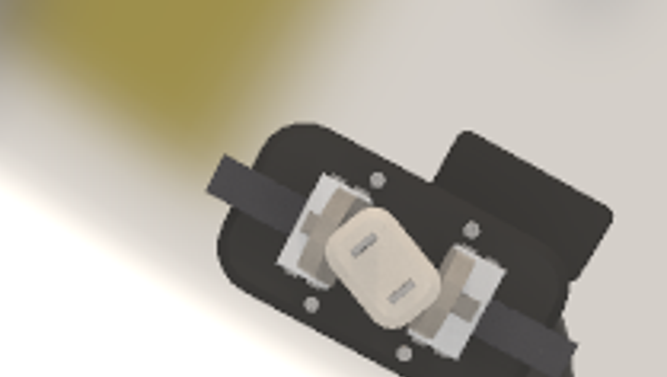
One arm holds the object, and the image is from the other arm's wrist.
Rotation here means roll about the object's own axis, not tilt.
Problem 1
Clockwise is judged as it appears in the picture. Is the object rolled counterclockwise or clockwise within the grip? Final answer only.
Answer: Clockwise
